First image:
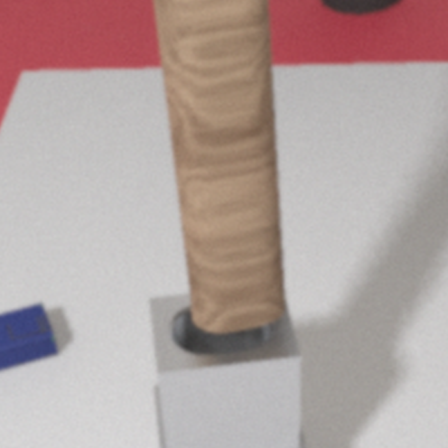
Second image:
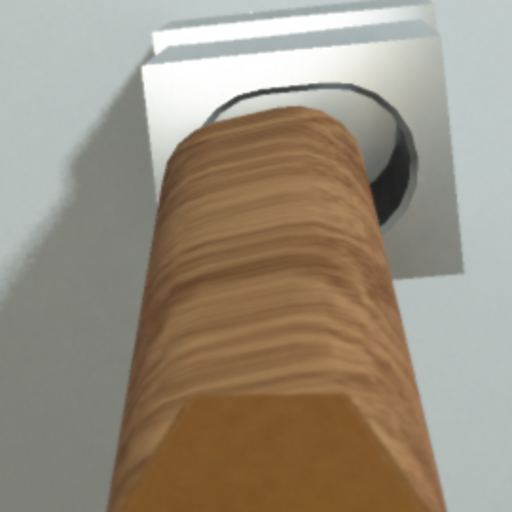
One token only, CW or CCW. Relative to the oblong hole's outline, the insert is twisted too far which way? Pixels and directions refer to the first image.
CCW
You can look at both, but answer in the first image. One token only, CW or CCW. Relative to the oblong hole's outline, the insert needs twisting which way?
CW
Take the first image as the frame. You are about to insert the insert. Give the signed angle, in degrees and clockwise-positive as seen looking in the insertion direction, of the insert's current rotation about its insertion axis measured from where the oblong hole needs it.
-7.4°
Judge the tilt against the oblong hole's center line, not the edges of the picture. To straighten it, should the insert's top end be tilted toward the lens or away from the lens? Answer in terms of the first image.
Toward the lens, 8.7 degrees.
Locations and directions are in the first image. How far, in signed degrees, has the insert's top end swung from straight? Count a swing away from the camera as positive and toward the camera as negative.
+8.7°
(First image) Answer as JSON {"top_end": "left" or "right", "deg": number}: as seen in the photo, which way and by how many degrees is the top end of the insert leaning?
{"top_end": "left", "deg": 2.2}
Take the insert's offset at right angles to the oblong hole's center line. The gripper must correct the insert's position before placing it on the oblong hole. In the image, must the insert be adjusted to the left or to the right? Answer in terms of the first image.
To the left
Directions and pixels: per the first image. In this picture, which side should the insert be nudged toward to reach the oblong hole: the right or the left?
It should be nudged toward the left.
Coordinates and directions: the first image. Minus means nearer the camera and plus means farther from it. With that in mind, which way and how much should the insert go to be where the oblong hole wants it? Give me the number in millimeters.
-0.8 mm
